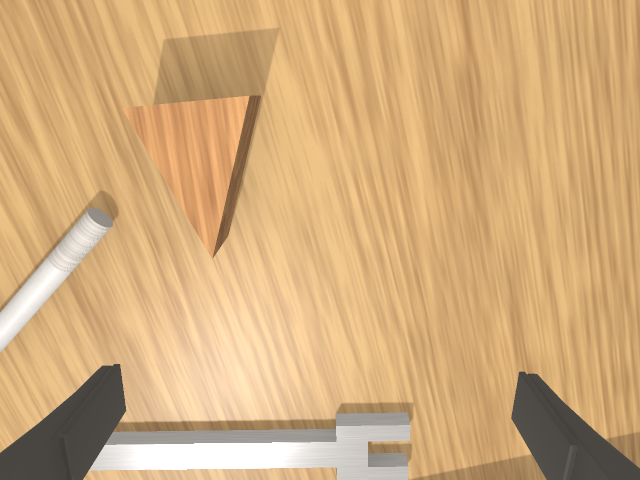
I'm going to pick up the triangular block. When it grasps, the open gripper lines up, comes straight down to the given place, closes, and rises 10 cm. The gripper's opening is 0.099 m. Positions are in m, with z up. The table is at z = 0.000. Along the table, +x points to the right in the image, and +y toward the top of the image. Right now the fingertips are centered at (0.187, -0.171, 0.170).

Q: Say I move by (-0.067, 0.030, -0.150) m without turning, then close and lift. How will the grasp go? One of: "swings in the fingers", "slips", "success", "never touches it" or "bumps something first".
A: success

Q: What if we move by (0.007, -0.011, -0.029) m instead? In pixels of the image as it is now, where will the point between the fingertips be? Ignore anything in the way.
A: (342, 364)

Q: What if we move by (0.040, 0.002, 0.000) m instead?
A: (478, 384)

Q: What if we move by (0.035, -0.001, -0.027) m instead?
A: (434, 340)

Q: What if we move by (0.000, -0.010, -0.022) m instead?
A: (319, 374)

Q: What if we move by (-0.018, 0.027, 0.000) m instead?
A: (243, 291)

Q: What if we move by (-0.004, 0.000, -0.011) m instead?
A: (305, 367)

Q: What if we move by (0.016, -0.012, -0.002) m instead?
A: (378, 426)

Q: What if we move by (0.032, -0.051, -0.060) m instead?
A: (398, 407)
